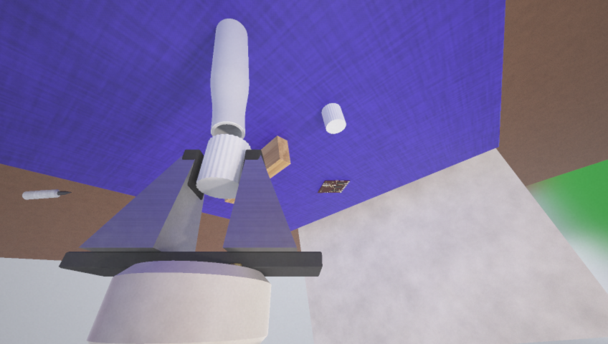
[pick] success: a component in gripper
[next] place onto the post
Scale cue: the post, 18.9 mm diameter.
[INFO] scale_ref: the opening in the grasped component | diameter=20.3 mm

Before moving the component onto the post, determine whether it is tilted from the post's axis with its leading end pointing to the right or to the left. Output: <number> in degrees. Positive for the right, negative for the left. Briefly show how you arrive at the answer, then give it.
Leading end at (230,147)
20 mm back along its center line: (223,177)
If it were straight, that would be at (229,177)
The difference has a component of 5.7 px to the left
At about 1.99 px/mm, that's 5.7 / 1.99 = 2.9 mm
Its rear end leans asin(2.9 / 20) = 8° that way, so its leading end points to the right
Answer: +8

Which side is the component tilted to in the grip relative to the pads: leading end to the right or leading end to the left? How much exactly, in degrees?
0 degrees

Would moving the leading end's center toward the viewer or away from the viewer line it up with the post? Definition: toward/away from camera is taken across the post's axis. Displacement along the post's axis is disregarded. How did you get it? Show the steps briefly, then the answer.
Leading end at (230,147), post at (228,133)
Gap along the axis ≈ 7.4 mm
Pushed straight on, it lands at (230,138)
Its miss has a component of 4.2 px away from the viewer
Scale that way ≈ 1.15 px/mm
Offset = 4.2 / 1.15 = 3.7 mm
Answer: Toward

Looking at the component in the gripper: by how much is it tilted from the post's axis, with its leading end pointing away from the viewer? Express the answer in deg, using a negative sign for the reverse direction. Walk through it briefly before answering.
Leading end at (230,147)
20 mm back along its center line: (223,177)
If it were straight, that would be at (229,177)
The difference has a component of 0.9 px away from the viewer
At about 1.0 px/mm, that's 0.9 / 1.0 = 0.9 mm
Its rear end leans asin(0.9 / 20) = 3° that way, so its leading end points toward the viewer
Answer: -3
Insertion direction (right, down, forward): [-0.15, -0.83, 0.53]
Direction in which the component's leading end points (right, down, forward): [0.00, -0.84, 0.54]
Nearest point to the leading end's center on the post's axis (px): (227,143)
